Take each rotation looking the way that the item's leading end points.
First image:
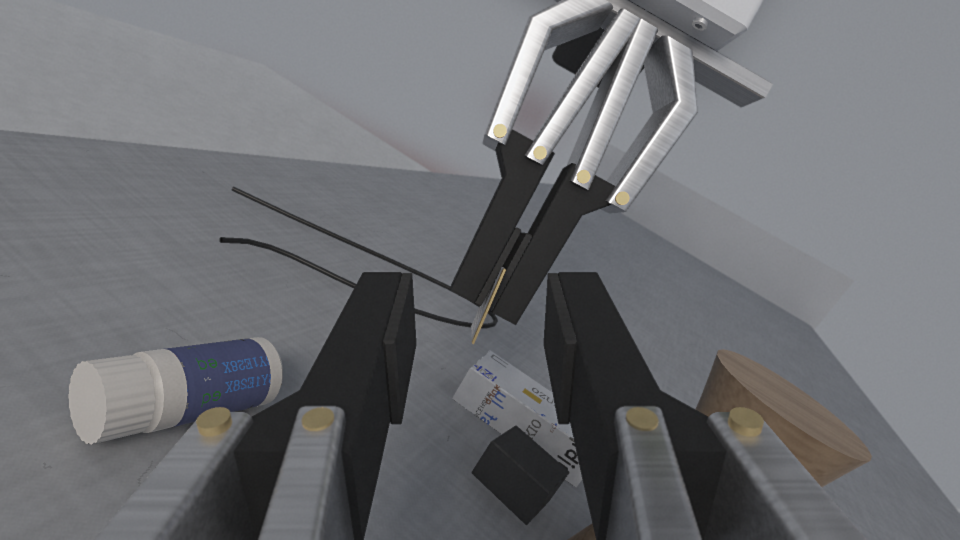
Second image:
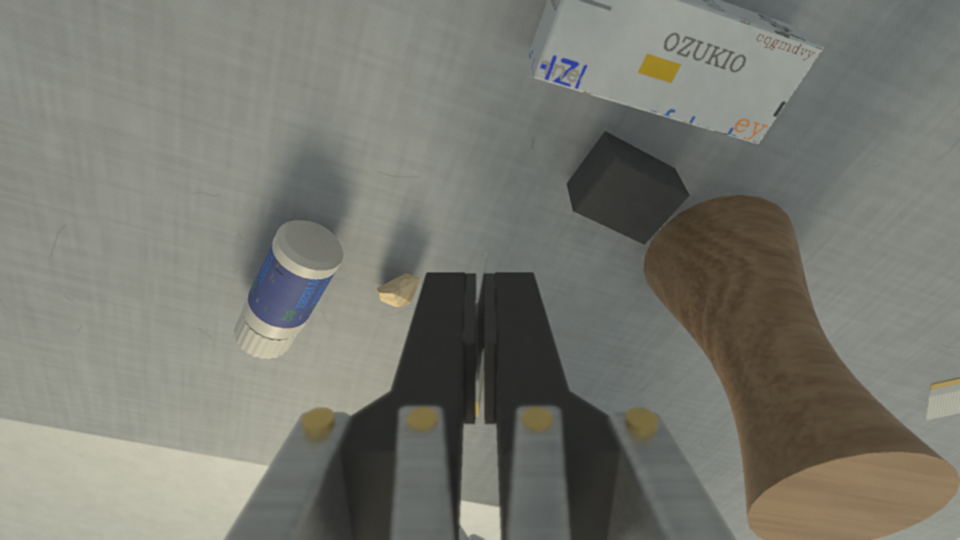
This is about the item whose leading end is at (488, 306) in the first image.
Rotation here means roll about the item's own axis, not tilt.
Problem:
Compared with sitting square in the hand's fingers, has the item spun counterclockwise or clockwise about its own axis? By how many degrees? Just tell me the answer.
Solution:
Clockwise, 5°

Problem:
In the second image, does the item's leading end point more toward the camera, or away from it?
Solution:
Away
